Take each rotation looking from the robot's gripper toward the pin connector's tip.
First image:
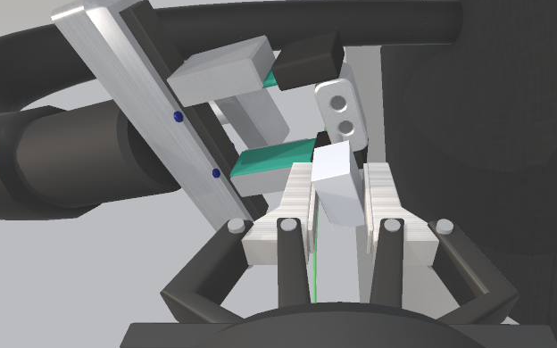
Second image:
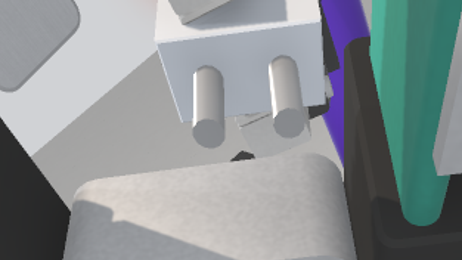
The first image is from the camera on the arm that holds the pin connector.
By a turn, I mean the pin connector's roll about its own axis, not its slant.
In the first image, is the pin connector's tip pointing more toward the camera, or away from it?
away

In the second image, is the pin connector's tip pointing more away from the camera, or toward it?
toward

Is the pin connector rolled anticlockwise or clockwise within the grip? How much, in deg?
16 degrees anticlockwise
